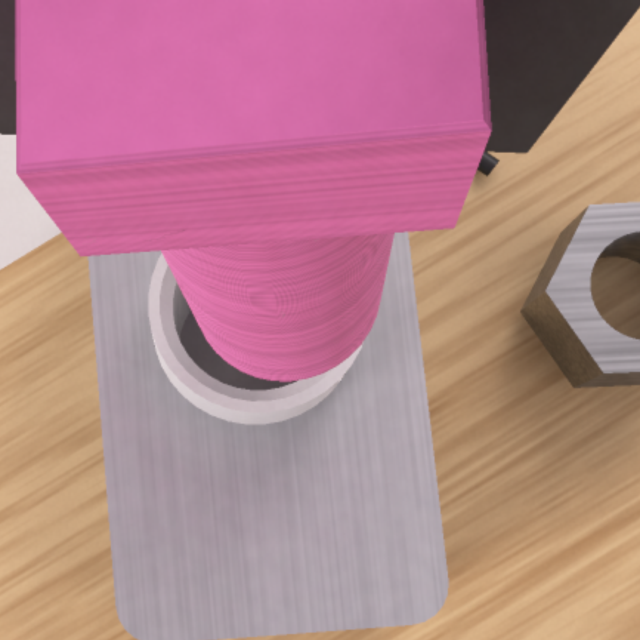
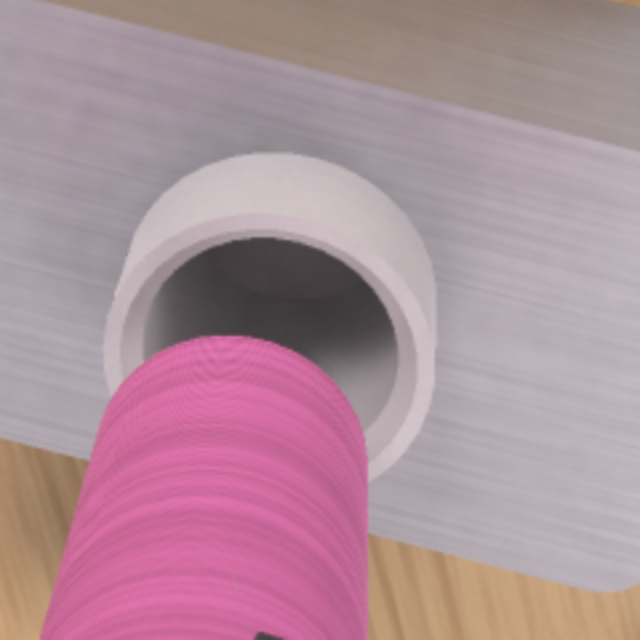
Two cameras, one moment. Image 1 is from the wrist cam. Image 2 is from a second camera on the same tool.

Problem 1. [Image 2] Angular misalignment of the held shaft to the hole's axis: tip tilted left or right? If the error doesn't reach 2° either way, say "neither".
neither
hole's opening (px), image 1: (258, 302)
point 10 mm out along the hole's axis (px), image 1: (261, 286)
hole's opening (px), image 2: (267, 363)
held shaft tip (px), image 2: (231, 462)
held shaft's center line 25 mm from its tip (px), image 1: (278, 235)
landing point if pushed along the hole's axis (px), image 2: (245, 384)

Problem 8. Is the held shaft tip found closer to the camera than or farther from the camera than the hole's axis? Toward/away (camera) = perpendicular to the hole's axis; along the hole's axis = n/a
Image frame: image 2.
farther

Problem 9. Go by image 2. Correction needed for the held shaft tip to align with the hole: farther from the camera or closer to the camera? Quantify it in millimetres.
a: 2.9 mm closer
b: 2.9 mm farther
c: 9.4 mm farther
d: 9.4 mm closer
a
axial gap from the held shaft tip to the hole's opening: 13.5 mm

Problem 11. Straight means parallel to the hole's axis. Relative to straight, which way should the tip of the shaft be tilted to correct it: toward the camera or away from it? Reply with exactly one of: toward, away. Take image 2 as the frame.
toward

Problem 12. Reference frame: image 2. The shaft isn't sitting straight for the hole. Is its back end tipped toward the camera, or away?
Toward
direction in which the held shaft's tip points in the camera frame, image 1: [0.19, 0.12, 0.97]
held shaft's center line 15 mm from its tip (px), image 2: (218, 549)
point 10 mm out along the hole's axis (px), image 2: (258, 419)
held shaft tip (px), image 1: (285, 289)
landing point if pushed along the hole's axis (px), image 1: (279, 311)

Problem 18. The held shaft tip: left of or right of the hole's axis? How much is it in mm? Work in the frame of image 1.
3.2 mm right
